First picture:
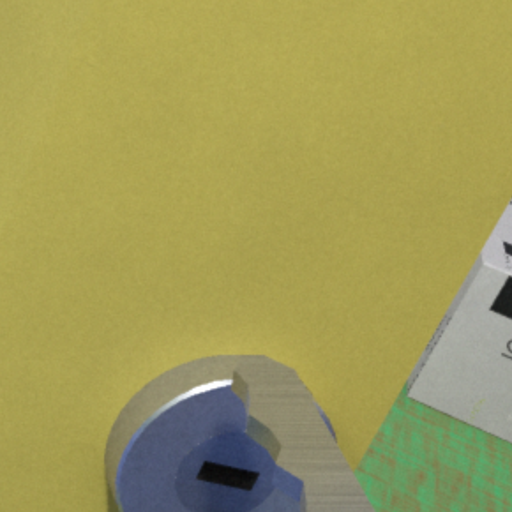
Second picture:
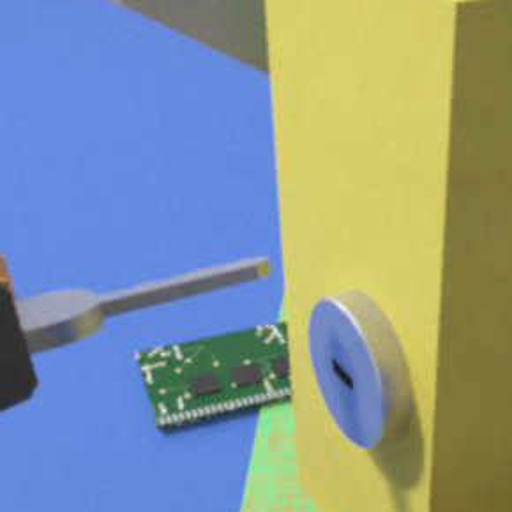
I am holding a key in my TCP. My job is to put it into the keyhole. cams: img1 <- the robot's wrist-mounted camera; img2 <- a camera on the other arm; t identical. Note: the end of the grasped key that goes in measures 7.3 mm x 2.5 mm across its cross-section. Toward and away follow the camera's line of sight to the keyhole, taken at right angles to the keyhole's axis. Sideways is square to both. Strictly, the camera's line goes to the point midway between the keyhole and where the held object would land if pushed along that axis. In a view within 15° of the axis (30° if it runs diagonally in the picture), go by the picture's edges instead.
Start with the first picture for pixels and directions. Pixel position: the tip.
(251, 364)
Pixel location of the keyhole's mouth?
(227, 475)
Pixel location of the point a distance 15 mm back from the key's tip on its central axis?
(293, 445)
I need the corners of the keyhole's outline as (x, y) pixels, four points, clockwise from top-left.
(204, 460), (260, 472), (250, 491), (194, 478)
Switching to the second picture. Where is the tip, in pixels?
(268, 264)
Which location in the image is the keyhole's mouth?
(342, 374)
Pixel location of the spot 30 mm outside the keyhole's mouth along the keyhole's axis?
(179, 428)
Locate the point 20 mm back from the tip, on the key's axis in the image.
(149, 293)
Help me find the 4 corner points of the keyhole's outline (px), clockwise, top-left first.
(332, 357), (353, 379), (353, 392), (332, 370)
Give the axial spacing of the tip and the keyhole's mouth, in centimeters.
0.9 cm
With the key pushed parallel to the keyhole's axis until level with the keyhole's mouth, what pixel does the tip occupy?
(314, 252)
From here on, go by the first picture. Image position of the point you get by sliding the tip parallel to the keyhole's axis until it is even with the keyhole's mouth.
(225, 324)
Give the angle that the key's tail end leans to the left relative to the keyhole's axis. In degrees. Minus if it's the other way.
3
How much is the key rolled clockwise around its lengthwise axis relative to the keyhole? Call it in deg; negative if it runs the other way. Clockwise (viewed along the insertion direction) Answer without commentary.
-17
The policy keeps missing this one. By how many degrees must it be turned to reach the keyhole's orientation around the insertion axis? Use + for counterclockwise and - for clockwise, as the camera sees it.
-17°
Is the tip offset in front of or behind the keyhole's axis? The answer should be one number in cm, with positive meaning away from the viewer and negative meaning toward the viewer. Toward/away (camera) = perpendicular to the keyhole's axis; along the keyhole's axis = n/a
-2.0
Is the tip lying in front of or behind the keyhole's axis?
in front
